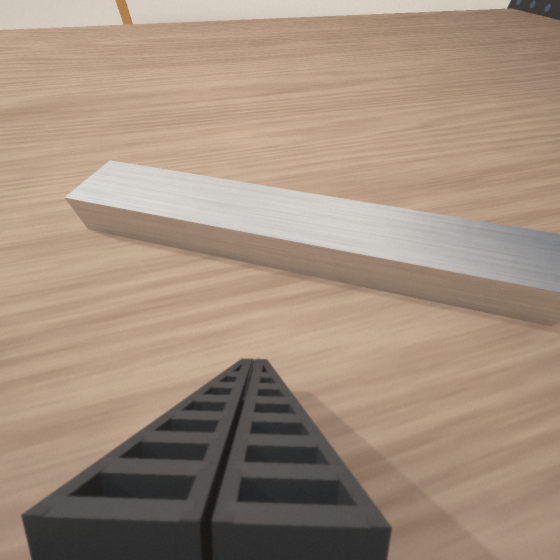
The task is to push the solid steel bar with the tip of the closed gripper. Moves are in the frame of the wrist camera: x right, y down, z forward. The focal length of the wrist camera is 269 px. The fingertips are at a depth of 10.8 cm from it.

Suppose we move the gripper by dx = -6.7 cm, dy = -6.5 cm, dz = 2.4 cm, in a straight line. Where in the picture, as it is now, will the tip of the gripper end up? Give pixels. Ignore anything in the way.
(123, 226)

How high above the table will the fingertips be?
3.0 cm

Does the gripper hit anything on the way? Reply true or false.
false

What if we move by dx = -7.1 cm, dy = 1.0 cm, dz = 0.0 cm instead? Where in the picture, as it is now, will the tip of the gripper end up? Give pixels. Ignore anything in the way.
(78, 399)

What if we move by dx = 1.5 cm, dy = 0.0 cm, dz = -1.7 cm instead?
(294, 393)

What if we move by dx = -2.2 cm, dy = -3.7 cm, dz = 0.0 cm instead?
(200, 283)
